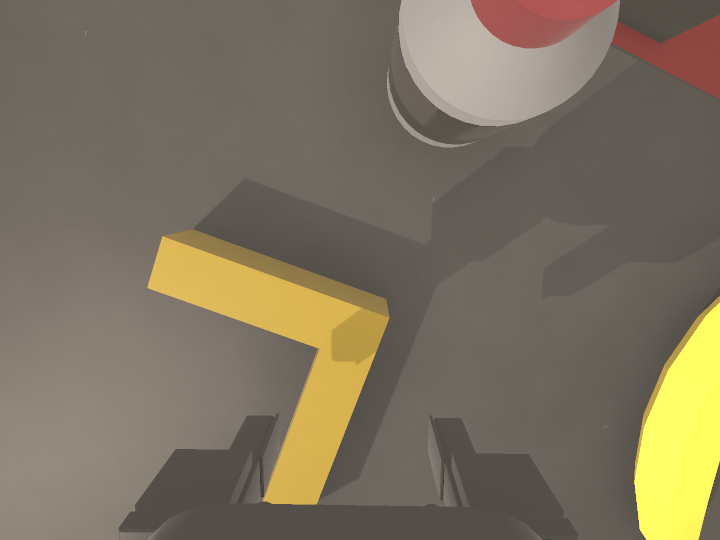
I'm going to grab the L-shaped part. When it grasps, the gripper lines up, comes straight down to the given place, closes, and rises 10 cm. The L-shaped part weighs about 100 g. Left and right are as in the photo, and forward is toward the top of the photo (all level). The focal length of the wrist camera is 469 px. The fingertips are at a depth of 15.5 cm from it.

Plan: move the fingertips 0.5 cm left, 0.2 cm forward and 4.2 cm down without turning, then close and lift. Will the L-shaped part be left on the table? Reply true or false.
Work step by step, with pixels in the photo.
Open fingertips: (286, 375) and (403, 377)
Their height above the table: 1.7 cm
Way in: clear.
The fingers overlap it by 1.4 cm from their tips.
Width at the pads: 2.5 cm
Once gripped, the pads press on it about 5° from head-on.
Weight: about 100 g
Center of mass: (294, 367), 1.8 cm horizontally from the middle of where it's gripped
The pads can hold that.
Answer: false

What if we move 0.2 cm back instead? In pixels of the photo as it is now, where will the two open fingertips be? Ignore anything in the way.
(280, 437) and (428, 439)

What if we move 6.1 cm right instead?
(464, 431) and (613, 434)

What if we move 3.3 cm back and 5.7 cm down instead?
(304, 434) and (410, 436)

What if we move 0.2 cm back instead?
(280, 437) and (428, 439)

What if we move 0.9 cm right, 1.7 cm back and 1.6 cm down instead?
(313, 451) and (445, 453)
